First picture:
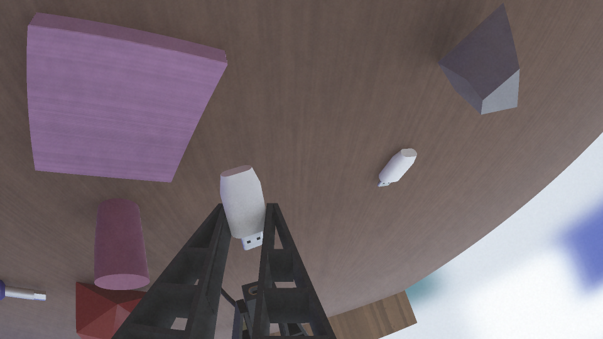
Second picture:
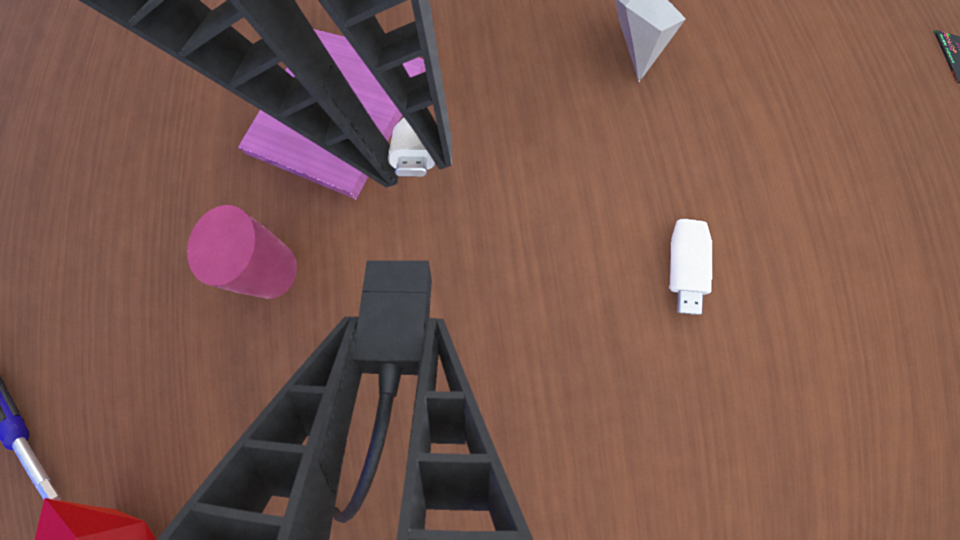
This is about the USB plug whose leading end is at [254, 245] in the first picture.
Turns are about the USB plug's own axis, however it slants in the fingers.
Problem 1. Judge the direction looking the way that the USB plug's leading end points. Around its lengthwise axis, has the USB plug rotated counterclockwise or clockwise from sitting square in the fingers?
counterclockwise
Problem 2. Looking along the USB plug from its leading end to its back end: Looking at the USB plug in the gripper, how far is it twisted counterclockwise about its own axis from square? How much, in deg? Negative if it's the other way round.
-26
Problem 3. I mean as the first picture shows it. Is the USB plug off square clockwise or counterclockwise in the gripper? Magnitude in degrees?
counterclockwise, 26°
